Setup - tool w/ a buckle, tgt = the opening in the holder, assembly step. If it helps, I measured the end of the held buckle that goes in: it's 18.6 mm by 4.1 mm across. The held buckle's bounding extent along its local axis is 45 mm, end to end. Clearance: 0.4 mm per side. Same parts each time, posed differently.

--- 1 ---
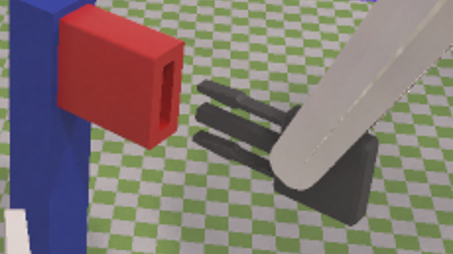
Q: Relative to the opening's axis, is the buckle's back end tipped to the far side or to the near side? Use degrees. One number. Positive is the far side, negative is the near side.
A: 0
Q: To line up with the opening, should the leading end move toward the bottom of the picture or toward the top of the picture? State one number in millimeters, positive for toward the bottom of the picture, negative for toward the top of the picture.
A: 0
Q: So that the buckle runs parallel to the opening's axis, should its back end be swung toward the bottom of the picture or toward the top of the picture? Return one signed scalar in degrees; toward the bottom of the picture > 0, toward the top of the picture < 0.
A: 0
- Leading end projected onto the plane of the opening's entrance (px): (166, 96)

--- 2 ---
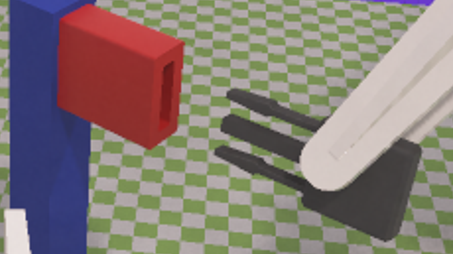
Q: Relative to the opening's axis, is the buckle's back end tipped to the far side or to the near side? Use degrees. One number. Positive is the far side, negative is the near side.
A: +2
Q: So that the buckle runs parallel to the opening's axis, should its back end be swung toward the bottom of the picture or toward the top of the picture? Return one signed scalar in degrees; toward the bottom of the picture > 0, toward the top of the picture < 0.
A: +1
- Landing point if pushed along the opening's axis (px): (155, 91)

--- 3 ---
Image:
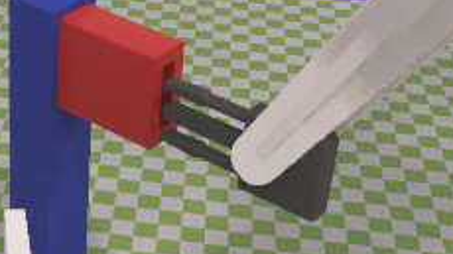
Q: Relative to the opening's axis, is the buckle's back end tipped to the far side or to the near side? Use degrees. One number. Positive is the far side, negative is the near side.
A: 0
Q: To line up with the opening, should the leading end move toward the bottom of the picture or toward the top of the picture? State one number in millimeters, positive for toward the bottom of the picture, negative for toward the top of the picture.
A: -3
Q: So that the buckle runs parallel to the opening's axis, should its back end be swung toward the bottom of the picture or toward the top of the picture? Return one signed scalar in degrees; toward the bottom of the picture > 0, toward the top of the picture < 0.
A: 0
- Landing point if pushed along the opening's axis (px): (163, 107)

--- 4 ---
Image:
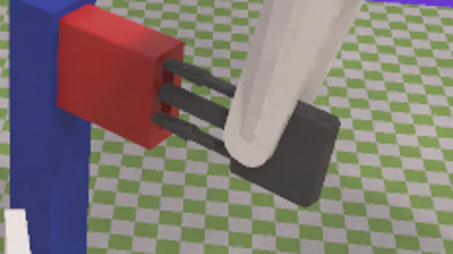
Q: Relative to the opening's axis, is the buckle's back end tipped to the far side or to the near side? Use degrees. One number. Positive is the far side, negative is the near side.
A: +2
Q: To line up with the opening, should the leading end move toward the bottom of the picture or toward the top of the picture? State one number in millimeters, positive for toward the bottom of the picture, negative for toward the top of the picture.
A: +1
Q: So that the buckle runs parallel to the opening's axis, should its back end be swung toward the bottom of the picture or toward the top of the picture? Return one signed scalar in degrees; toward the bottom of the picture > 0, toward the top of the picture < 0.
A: -1
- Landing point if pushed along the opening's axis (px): (160, 89)

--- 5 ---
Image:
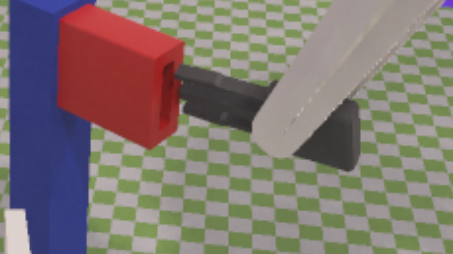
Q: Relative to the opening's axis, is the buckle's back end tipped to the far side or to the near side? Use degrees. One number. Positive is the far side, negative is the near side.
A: +8
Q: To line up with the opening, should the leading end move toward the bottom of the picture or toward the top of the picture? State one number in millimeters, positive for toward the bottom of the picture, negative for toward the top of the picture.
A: +3
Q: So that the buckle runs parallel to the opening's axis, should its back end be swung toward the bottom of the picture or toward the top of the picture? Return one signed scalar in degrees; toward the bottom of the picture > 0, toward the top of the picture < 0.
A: +7
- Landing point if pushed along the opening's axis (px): (178, 87)

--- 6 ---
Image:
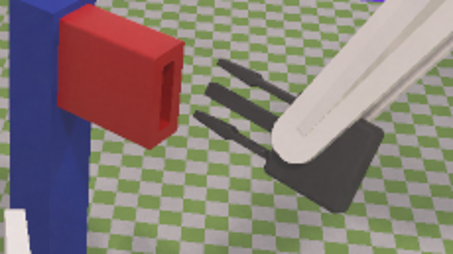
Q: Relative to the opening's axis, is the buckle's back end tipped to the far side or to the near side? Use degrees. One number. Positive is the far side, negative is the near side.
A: -2
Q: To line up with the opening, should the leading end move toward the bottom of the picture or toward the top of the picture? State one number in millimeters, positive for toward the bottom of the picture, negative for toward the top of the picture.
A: +6
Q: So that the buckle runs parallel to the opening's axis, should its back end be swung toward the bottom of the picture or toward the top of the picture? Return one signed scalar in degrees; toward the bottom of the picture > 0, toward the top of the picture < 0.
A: -6
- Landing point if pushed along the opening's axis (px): (191, 80)

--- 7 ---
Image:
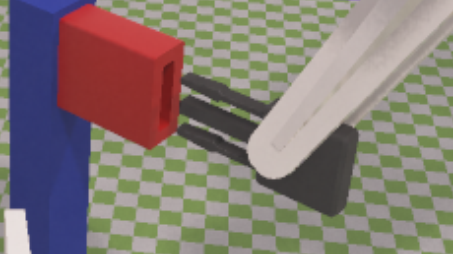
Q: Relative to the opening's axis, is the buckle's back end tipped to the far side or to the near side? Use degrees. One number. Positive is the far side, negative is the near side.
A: 0
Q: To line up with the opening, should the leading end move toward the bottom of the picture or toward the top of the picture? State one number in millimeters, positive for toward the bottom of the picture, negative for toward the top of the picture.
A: 0
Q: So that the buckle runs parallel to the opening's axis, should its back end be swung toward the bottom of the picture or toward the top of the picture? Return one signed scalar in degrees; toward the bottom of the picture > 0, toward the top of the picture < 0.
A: 0
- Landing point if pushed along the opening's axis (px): (166, 96)

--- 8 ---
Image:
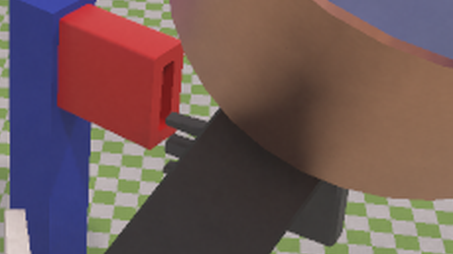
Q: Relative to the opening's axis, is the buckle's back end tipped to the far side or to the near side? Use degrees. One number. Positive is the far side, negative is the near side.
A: +6
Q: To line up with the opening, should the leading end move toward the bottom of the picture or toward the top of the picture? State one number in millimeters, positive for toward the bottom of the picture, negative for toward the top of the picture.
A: -10
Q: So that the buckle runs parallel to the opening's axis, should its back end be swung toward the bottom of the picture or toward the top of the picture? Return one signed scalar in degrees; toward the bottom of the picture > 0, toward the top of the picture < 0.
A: +5
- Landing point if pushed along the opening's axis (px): (147, 133)
